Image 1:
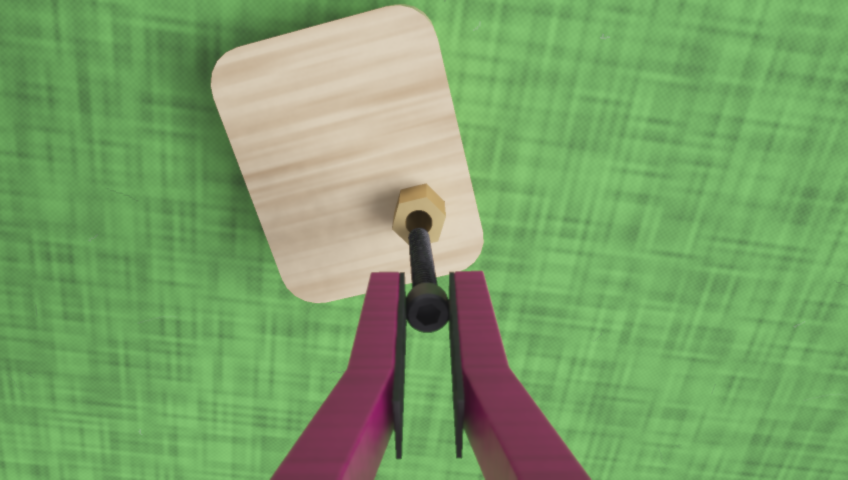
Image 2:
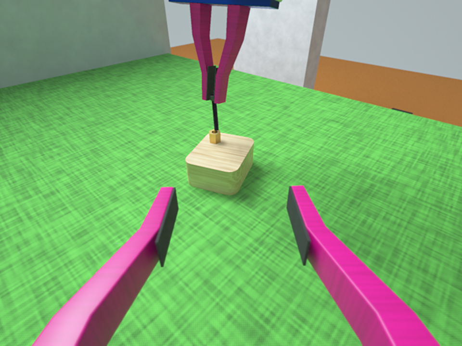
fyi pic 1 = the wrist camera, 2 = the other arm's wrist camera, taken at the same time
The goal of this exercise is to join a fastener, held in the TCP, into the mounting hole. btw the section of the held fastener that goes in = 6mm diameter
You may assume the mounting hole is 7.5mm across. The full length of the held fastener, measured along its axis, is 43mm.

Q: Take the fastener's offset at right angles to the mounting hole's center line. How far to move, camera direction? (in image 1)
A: 3.8 mm toward the camera.

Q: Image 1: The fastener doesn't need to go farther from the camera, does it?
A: No, it doesn't.

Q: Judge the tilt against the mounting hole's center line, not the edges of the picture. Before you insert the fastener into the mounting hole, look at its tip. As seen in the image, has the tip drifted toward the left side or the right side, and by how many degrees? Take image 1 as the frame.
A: The left side, 3 degrees

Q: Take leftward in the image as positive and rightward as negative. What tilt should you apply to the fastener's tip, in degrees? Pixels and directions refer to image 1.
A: -3°

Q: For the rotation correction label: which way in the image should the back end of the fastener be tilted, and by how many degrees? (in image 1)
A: Left, 3°
